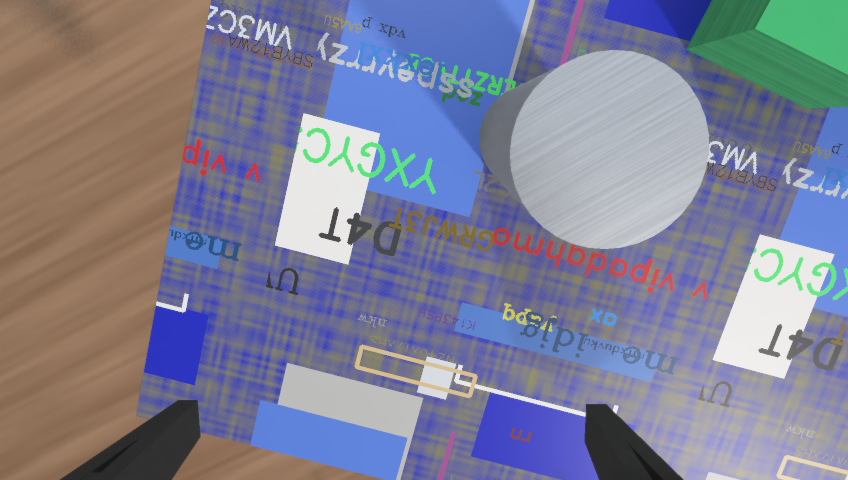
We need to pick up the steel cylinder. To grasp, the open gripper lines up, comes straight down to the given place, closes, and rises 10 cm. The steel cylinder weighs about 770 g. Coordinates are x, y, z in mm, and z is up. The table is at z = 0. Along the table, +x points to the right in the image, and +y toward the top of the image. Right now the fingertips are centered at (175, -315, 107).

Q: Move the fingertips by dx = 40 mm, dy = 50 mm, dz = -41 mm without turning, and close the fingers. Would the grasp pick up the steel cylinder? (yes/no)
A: yes
